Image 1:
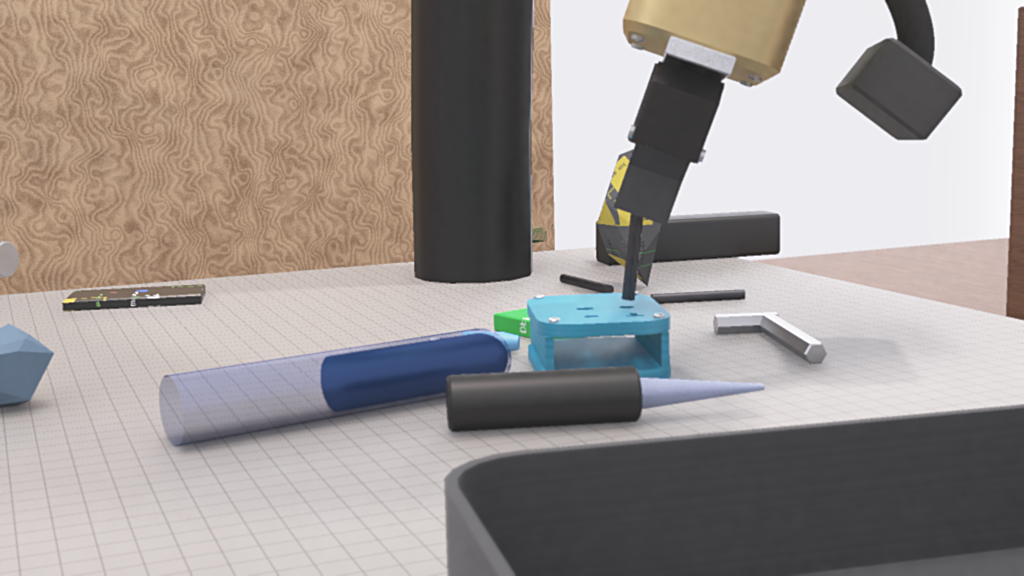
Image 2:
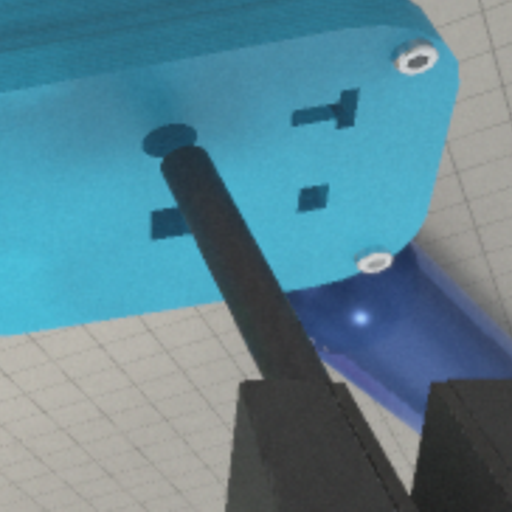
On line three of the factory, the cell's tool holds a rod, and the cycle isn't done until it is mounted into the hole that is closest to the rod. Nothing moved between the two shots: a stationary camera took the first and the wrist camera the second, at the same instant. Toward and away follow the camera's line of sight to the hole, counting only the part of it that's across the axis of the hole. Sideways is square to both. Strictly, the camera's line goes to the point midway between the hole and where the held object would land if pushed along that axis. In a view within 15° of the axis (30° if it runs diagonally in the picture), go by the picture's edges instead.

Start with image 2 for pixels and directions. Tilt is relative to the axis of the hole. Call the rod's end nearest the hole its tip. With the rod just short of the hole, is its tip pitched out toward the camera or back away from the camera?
Back away from the camera

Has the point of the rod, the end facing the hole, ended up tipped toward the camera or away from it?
Away from it

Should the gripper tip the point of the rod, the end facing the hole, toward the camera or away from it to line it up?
Toward the camera

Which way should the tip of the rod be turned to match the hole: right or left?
Right

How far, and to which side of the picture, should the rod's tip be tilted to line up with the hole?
5° to the right

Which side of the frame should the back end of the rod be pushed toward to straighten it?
Left
